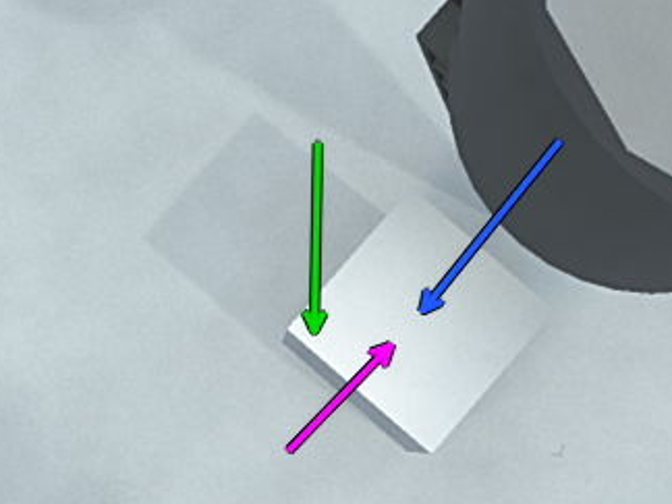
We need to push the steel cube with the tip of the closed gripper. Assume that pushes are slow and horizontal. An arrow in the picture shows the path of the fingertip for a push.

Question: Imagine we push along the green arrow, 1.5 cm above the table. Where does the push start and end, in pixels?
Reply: From (317, 144) to (314, 330)

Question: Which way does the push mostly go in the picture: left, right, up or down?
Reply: down

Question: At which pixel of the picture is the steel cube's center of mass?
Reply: (409, 327)

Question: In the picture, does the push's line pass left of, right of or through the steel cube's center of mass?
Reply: Left of it

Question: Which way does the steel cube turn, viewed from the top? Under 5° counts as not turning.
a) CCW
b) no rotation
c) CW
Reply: a
